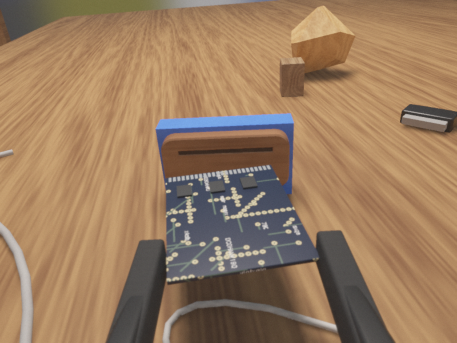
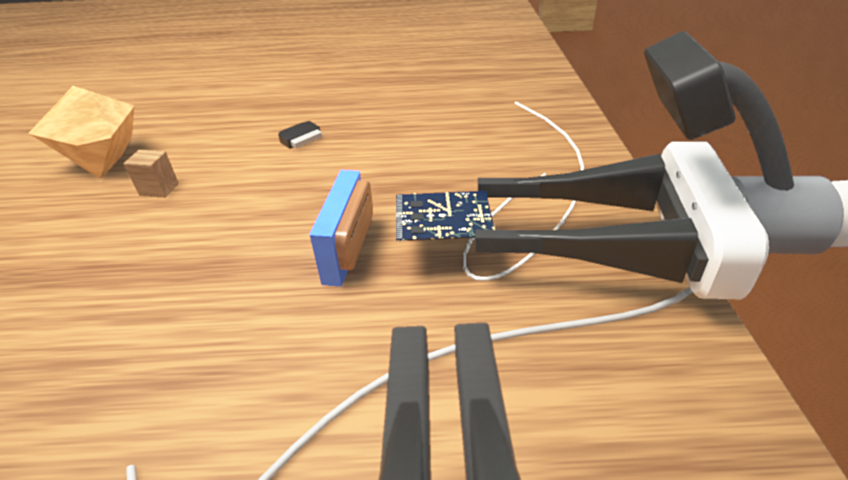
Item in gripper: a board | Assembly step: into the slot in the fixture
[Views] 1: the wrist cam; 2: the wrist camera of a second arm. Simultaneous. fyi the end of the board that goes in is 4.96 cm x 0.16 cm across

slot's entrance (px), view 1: [225, 151]
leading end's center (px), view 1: [219, 172]
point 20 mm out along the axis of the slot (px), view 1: [223, 169]
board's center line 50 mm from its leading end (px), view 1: [237, 242]
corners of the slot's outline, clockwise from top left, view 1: [177, 151], [272, 147], [272, 151], [178, 155]
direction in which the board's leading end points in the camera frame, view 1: [-0.15, -0.48, 0.86]
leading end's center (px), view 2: [396, 216]
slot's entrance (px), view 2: [360, 214]
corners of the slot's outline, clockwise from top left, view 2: [368, 192], [368, 194], [351, 239], [350, 237]
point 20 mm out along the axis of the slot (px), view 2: [388, 216]
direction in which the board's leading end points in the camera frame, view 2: [-1.00, 0.04, -0.01]
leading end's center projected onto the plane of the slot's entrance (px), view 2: [359, 214]
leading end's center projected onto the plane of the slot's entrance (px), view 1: [221, 148]

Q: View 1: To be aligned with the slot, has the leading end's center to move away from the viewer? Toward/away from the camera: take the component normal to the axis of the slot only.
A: yes

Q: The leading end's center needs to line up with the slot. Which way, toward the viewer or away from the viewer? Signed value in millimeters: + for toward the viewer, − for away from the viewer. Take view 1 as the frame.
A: -1.5

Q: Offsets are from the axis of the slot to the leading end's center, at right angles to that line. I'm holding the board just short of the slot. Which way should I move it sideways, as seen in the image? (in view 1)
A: Right.

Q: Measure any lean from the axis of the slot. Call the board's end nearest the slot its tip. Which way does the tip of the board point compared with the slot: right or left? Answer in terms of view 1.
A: Left

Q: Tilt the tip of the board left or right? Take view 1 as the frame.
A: Right

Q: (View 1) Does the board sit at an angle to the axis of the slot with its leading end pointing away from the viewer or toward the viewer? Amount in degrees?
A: away, 1 deg
